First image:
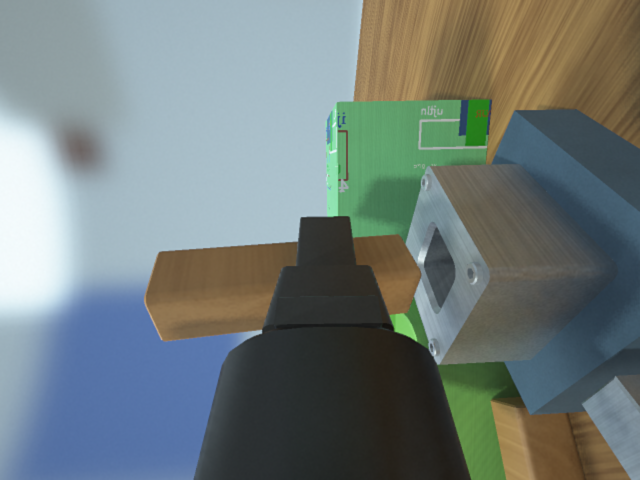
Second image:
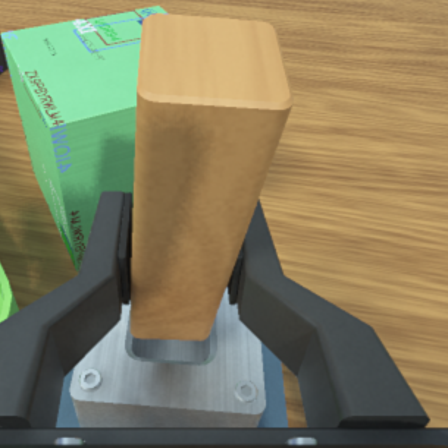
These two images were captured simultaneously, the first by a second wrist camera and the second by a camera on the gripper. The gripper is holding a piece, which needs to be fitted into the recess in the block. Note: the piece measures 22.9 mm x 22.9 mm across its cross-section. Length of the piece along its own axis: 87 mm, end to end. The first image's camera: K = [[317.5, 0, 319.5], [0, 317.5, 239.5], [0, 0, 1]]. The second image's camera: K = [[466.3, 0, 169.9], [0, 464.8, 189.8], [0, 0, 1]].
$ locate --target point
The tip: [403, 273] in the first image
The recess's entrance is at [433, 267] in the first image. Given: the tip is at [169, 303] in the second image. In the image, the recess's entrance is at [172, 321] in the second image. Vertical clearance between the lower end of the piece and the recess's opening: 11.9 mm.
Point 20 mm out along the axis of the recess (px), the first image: [382, 269]
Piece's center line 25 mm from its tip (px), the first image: [339, 279]
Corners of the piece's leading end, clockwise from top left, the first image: [399, 233], [422, 273], [407, 313], [388, 272]
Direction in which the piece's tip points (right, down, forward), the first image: [0.98, -0.07, 0.17]
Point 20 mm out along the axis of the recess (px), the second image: [174, 284]
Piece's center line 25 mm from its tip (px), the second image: [177, 259]
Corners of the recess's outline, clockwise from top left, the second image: [139, 286], [210, 291], [210, 360], [129, 353]
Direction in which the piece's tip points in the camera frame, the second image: [-0.08, 0.63, 0.77]
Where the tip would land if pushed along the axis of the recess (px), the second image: [169, 324]
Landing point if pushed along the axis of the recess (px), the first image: [434, 271]

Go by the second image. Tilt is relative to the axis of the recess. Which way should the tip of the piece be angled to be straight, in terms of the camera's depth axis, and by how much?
Toward the camera, 6.8°

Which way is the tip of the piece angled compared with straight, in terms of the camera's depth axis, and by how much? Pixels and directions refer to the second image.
Away from the camera, 6.8°

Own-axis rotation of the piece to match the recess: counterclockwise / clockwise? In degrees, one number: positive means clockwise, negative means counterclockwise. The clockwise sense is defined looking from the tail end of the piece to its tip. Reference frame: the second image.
3.8

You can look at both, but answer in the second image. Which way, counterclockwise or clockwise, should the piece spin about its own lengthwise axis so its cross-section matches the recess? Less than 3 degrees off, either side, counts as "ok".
Clockwise

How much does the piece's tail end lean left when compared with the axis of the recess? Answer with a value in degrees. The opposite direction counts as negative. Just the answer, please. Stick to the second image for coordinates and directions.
-3.4

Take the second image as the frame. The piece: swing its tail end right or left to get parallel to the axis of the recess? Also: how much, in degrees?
3.4 degrees left

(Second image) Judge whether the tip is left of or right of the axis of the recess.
Left

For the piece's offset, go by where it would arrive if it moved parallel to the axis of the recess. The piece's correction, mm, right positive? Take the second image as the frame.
1 mm

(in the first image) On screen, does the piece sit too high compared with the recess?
No

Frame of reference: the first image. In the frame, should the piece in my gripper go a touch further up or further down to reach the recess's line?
up

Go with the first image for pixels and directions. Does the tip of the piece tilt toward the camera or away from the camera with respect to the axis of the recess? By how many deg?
7.0 degrees away

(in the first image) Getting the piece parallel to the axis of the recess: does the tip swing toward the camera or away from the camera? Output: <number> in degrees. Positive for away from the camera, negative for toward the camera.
-7.0
